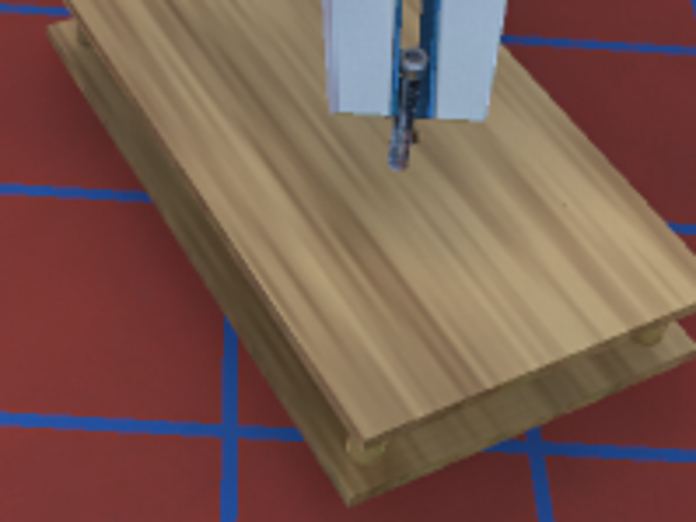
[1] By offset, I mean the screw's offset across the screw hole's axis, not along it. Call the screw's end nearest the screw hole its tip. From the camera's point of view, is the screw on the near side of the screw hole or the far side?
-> The near side.
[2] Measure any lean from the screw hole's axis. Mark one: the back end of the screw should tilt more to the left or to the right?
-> right
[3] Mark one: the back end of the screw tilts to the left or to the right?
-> left
